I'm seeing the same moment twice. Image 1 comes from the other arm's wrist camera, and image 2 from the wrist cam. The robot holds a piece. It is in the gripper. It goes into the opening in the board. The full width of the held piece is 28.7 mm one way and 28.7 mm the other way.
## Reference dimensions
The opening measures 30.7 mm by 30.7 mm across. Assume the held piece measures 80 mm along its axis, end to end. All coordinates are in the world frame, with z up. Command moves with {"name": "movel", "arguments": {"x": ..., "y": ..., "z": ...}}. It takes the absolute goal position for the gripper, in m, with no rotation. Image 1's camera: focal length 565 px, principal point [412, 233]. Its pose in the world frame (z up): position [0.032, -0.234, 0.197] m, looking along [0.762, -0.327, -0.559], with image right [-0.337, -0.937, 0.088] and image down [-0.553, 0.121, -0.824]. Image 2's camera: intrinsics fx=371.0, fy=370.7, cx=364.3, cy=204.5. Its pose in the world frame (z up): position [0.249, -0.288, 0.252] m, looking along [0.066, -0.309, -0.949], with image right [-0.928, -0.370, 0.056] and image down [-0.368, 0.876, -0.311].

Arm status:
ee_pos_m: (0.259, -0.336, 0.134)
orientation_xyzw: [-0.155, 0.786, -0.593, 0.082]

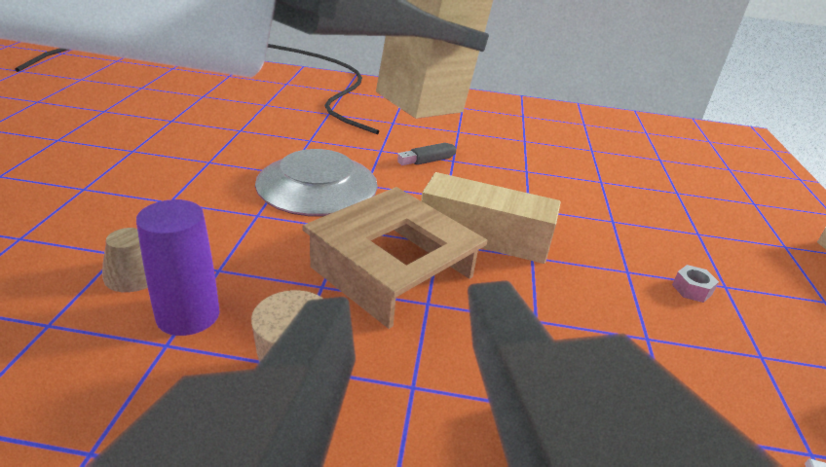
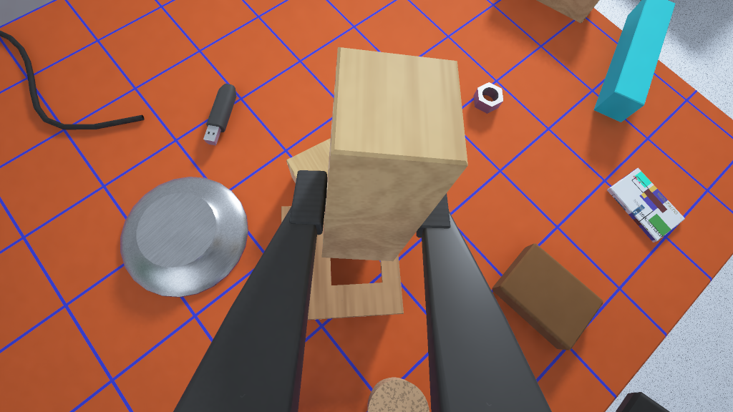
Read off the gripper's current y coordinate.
-0.336 m

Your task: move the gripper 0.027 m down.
{"name": "movel", "arguments": {"x": 0.259, "y": -0.336, "z": 0.107}}
